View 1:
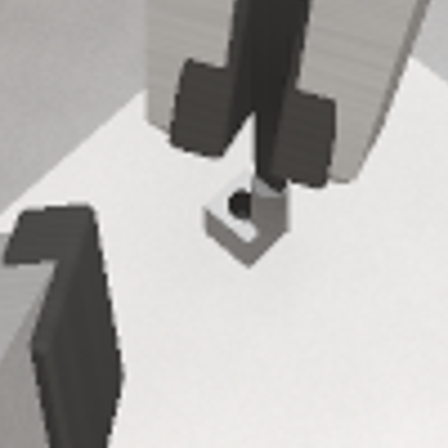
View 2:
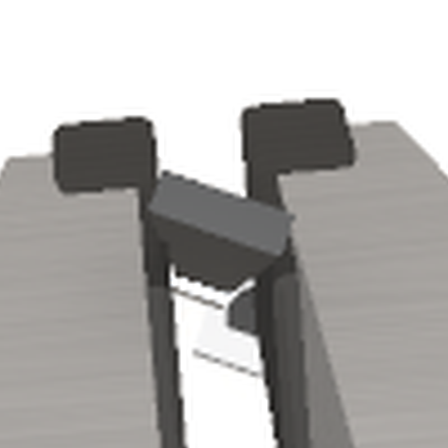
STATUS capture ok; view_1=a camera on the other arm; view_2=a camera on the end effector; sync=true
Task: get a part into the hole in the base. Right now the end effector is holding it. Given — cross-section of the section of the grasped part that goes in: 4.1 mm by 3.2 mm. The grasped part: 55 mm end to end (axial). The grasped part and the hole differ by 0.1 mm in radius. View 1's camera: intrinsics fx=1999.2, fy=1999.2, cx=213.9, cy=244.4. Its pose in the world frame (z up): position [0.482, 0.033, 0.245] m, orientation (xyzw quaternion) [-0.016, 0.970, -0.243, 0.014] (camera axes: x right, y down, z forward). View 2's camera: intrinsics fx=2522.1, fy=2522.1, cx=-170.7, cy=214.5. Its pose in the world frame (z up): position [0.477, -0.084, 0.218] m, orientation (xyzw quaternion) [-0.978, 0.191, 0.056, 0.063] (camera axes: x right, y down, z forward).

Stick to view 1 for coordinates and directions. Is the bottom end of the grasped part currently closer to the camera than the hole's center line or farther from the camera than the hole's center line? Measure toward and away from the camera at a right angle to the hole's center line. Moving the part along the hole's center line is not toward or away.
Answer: Closer
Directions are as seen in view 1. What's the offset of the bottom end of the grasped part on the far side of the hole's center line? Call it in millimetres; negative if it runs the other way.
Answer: -3.3
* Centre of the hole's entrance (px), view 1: x=246, y=204
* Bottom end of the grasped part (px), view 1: x=269, y=220
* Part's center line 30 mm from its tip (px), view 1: x=272, y=66
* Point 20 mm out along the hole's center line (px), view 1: x=245, y=109
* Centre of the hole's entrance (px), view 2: x=259, y=318
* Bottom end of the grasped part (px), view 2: x=203, y=285
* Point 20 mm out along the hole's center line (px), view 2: x=271, y=297
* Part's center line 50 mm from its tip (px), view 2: x=219, y=221
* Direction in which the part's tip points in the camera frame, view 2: [0.13, 0.09, 0.99]
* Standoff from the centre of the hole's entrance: 2.3 mm
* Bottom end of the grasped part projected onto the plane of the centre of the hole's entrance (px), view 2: x=202, y=287
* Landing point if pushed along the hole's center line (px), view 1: x=269, y=230
